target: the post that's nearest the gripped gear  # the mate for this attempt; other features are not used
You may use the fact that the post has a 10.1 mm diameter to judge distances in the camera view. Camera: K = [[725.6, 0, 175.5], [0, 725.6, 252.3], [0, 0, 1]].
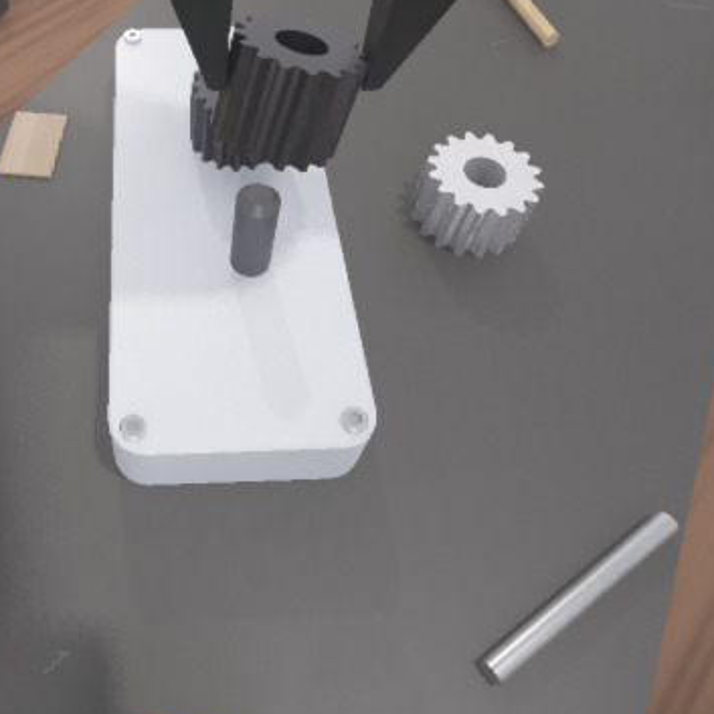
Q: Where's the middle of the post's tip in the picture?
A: (259, 194)

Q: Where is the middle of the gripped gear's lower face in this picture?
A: (272, 135)

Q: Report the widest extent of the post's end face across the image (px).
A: 28 px

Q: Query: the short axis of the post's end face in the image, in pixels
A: 21 px

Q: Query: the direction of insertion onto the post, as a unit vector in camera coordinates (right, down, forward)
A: [0.00, 0.59, 0.81]

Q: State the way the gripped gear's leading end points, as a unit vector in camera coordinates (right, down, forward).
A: [-0.19, 0.75, 0.64]

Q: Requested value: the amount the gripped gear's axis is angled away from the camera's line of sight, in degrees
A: 61 deg

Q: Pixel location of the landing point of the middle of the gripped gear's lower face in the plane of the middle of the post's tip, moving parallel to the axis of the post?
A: (263, 193)

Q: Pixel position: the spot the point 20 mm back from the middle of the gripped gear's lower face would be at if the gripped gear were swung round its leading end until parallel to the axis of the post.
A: (284, 54)

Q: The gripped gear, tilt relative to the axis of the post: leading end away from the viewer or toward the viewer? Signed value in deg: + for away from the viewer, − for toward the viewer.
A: -15

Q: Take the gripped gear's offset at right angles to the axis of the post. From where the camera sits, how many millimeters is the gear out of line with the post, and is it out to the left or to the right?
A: 1 mm, to the right

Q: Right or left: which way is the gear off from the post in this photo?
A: It's off to the right.

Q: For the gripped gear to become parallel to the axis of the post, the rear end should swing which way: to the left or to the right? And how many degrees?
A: left, 8 deg
